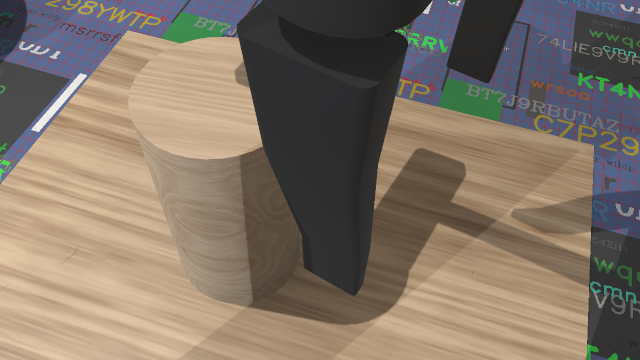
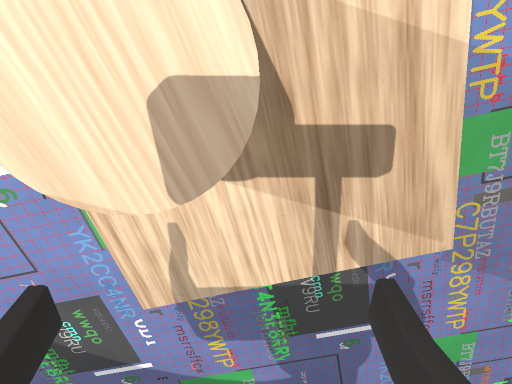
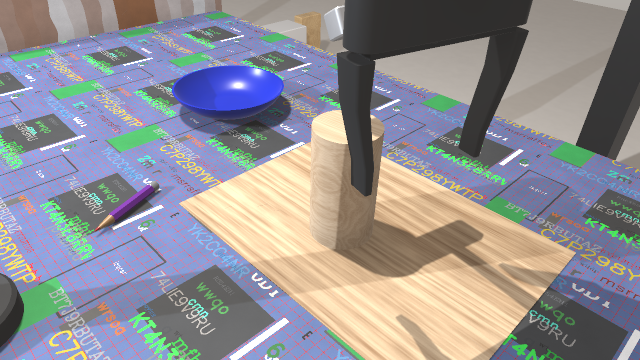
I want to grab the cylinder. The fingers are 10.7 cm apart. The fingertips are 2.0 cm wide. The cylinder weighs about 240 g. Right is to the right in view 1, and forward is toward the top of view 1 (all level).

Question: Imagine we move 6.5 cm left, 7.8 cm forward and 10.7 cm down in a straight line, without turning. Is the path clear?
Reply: No
